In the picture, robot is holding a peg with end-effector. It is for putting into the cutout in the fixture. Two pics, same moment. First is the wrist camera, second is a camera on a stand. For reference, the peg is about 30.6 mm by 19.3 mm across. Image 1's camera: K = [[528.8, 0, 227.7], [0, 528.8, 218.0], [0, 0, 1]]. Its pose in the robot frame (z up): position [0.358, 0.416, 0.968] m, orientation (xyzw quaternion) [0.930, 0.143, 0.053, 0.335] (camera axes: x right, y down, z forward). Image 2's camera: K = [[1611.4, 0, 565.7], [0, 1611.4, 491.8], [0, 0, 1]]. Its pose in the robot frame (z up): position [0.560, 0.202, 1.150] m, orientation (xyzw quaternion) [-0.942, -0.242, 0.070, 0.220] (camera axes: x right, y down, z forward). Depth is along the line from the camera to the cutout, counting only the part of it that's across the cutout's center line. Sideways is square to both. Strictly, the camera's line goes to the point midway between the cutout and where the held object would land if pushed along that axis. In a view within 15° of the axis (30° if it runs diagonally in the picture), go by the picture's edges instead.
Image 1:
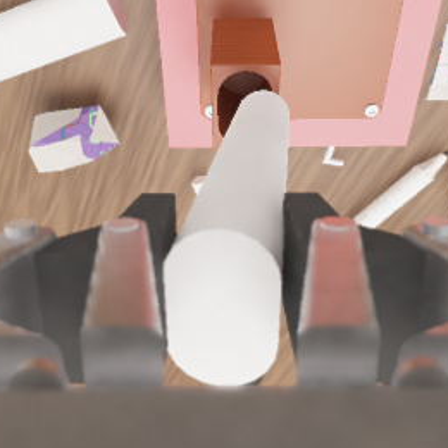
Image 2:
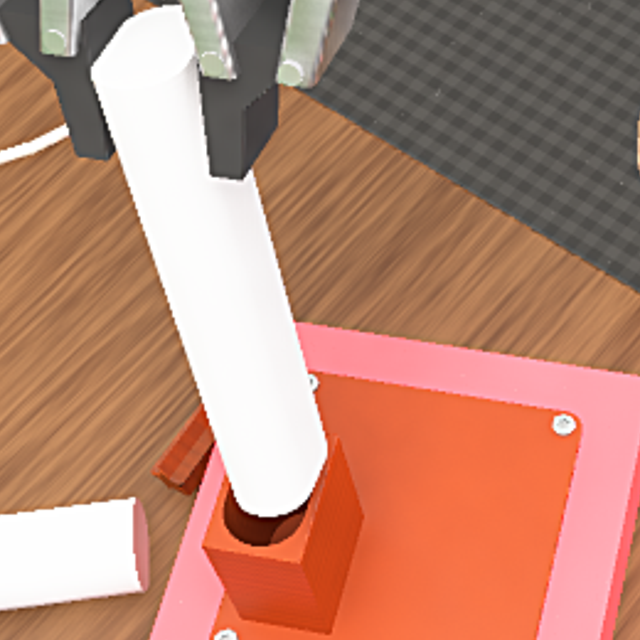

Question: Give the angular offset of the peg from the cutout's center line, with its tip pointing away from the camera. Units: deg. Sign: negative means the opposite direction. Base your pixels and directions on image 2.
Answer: -17

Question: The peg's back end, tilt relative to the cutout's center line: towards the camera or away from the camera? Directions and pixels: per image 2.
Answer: Away

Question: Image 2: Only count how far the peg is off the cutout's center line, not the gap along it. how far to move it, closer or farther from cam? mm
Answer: farther, 4.5 mm

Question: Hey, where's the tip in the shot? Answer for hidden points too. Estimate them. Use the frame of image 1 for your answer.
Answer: [262, 132]

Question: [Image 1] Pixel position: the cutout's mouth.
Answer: [245, 110]

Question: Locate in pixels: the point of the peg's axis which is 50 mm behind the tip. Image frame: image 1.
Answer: [252, 176]

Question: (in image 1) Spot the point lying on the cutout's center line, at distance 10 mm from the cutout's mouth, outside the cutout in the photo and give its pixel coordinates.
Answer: [245, 123]

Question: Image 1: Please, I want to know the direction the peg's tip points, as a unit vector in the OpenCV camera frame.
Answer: [0.12, -0.40, 0.91]

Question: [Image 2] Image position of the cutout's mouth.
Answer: [270, 489]

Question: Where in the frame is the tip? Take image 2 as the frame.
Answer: [282, 470]

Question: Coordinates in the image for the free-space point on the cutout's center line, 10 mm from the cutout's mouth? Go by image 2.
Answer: [263, 471]

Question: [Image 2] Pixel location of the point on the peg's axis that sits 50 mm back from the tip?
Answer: [235, 317]

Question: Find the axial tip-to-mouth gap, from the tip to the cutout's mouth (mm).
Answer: 14.6 mm

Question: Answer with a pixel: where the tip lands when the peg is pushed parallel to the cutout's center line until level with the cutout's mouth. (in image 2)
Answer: [292, 496]

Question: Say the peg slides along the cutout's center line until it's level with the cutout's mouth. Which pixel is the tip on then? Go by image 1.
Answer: [260, 113]

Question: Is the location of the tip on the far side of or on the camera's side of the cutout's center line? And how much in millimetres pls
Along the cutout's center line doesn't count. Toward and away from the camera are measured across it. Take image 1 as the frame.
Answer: Far side, 1.7 mm

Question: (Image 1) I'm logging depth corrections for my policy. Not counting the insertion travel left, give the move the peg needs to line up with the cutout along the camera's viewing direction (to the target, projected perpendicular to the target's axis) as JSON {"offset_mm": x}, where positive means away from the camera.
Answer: {"offset_mm": -1.7}
